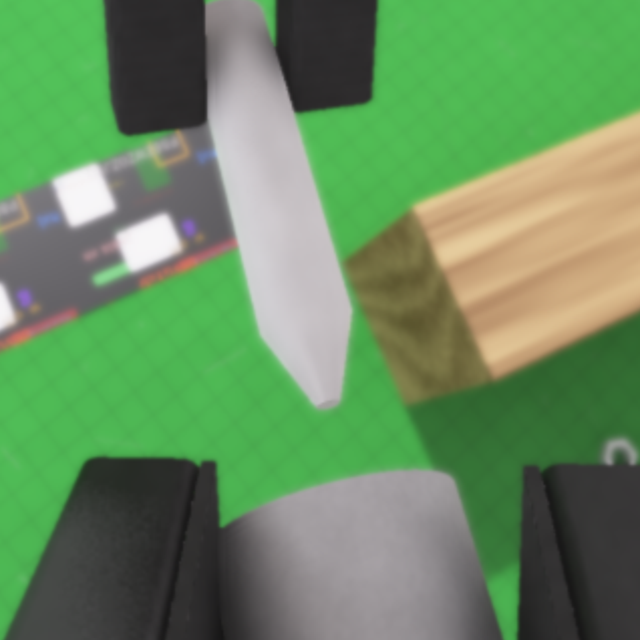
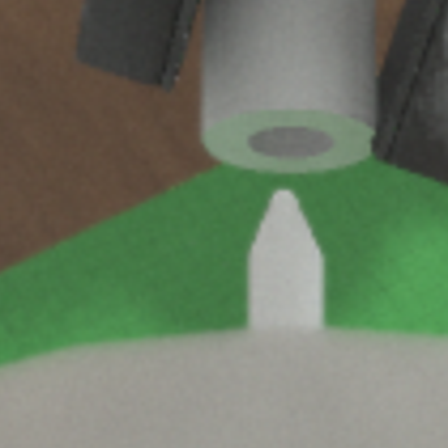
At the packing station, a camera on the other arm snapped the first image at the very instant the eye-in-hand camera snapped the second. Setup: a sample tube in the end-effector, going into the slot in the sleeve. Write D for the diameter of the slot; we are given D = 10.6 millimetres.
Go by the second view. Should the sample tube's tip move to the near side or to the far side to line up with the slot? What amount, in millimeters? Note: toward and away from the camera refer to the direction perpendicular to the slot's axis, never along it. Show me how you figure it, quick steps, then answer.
The second view: tip at (283, 193), slot at (290, 143)
The first view: tip at (328, 404), slot at (332, 517)
Let g be the gap along the axis, d the offset away from the second view's camera, and s the offset to the right in the second view
s ≈ -0.9 mm
In the second view it looks 5.7 mm out along the axis: 0.93 g + 0.36 d = 5.7
In the first view it looks 8.5 mm out along the axis: 0.97 g - 0.22 d + 0.05 s = 8.5
Solving: g = 7.8 mm, d = -4.4 mm
Final answer: far side, 4.4 mm
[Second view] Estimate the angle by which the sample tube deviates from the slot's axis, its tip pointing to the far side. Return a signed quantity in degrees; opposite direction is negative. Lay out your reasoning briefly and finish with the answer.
If it were straight, the sample tube would be seen about 71° from end-on
It's seen about 72° from end-on
Its tail end leans 72 - 71 = 1° to the far side, so its tip points to the near side
Final answer: -1
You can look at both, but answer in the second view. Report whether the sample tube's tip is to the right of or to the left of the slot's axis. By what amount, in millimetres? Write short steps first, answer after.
Tip at (283, 193), slot at (290, 143)
Gap along the axis ≈ 7.8 mm
Pushed straight in, it lands at (282, 129)
Its miss has a component of 8.0 px left
Scale that way ≈ 8.46 px/mm
Offset = 8.0 / 8.46 = 0.9 mm
Final answer: left, 0.9 mm
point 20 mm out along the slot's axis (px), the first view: (278, 297)
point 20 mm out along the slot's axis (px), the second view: (293, 304)
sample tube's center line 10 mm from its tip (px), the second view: (285, 276)
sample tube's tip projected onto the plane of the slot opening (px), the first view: (352, 498)
